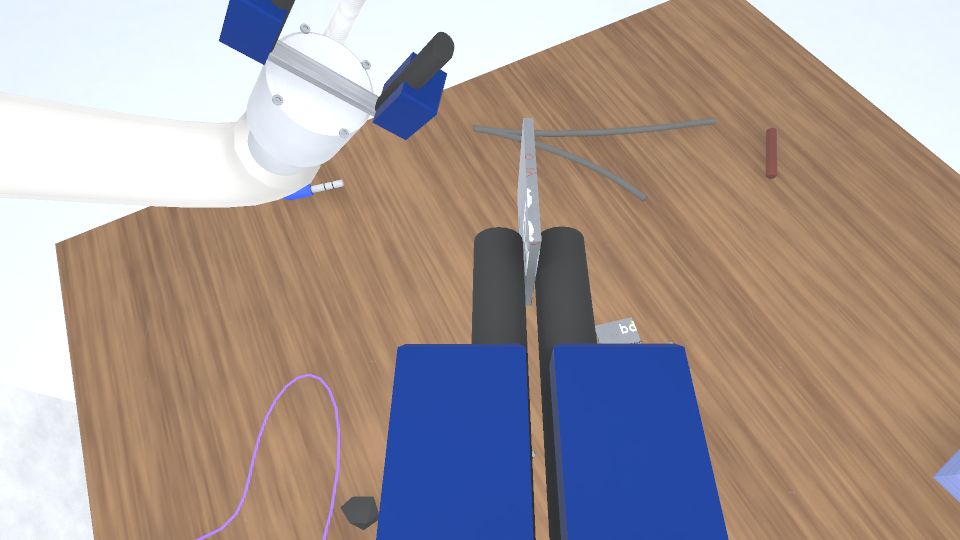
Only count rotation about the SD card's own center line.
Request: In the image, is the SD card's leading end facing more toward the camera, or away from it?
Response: away
